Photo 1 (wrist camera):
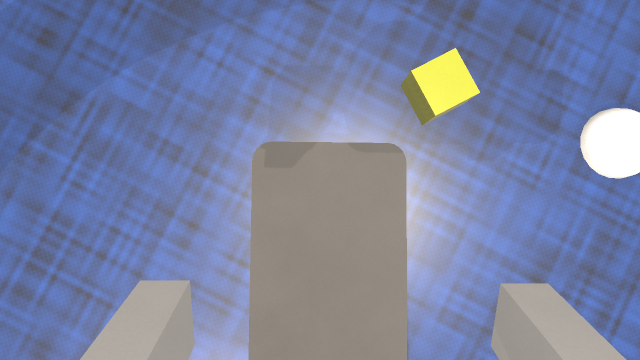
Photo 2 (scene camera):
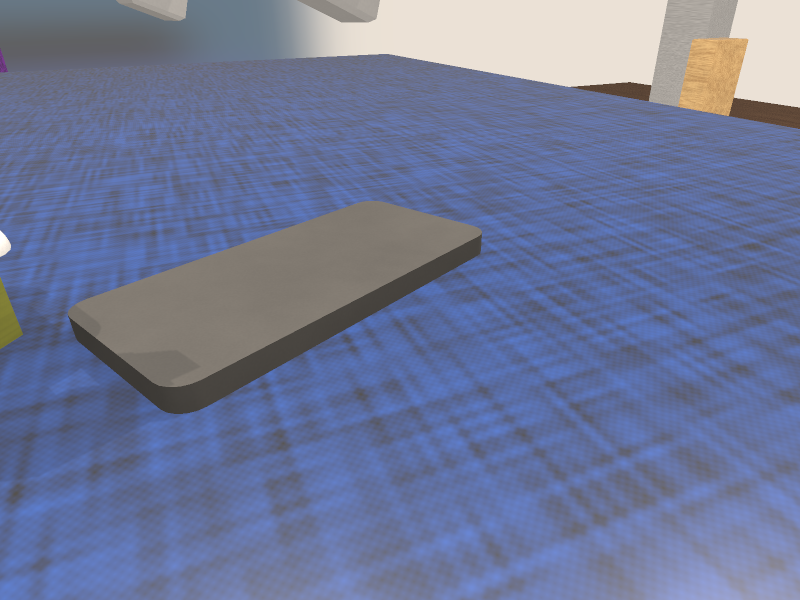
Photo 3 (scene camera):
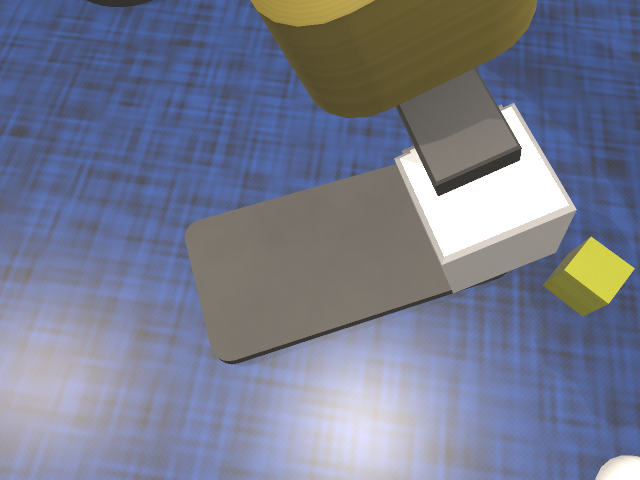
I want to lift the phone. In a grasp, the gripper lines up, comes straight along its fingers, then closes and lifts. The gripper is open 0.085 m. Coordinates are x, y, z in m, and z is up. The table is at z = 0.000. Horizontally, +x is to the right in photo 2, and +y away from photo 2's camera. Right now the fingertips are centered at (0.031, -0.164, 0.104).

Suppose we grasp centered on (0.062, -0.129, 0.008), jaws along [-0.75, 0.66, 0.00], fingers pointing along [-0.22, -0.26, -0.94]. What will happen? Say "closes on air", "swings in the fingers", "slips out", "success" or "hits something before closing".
success
